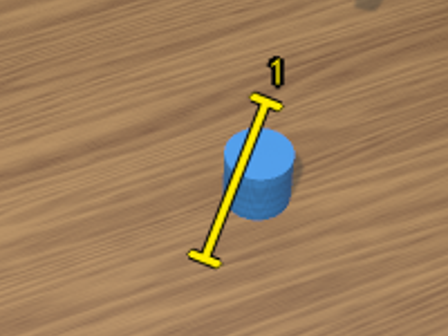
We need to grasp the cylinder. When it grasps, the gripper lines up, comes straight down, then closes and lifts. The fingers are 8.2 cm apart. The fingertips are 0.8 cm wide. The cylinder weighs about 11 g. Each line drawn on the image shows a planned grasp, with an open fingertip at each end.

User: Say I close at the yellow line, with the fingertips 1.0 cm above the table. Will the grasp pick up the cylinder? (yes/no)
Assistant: yes
